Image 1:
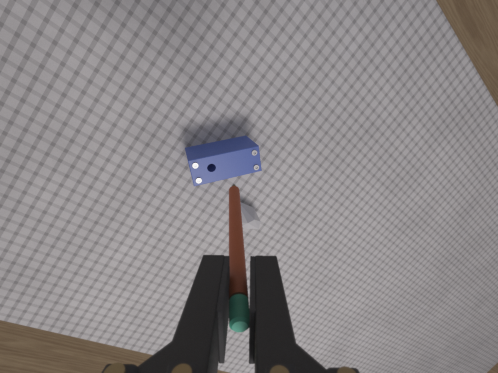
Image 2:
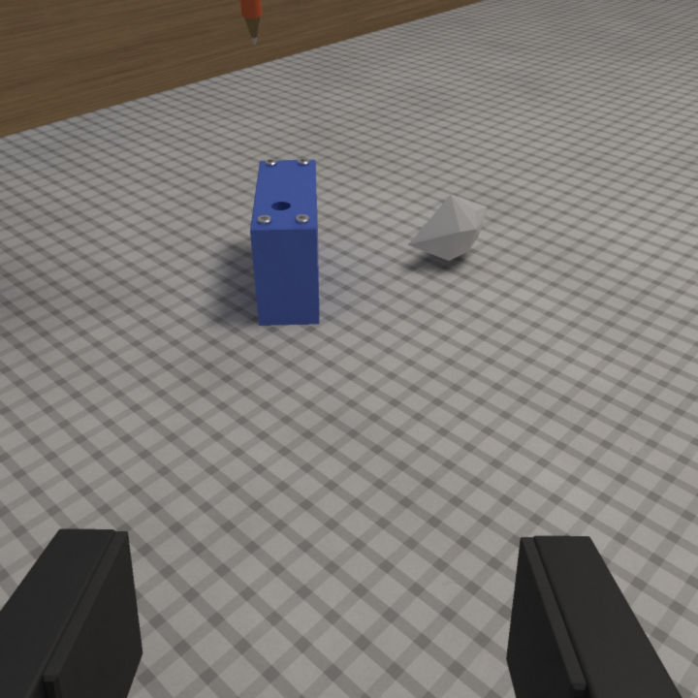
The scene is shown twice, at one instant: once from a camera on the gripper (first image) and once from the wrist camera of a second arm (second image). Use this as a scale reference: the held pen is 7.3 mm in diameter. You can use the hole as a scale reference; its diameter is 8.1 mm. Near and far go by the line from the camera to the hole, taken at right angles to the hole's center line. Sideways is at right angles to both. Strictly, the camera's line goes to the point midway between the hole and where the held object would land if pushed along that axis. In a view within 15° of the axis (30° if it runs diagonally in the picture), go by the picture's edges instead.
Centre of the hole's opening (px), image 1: (211, 167)
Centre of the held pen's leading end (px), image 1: (233, 184)
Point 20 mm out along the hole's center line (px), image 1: (215, 175)
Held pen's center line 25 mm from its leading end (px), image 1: (234, 200)
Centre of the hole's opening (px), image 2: (281, 205)
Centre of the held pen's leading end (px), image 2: (254, 43)
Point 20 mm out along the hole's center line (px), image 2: (278, 159)
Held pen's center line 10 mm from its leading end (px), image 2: (252, 16)
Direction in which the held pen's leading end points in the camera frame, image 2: [0.00, 0.65, 0.76]
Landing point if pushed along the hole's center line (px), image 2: (266, 197)
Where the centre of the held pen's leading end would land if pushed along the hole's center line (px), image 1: (219, 159)
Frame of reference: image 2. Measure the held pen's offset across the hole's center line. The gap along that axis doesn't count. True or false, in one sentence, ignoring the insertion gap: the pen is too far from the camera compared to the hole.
True, it is too far from the camera.
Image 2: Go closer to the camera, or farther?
Closer.
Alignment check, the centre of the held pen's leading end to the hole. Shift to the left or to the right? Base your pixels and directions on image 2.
Right
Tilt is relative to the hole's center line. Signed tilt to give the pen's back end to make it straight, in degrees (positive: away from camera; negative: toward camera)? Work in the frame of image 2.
+12°
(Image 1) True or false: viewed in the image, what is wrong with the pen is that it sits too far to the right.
True
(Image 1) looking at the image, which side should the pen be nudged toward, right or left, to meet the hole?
left
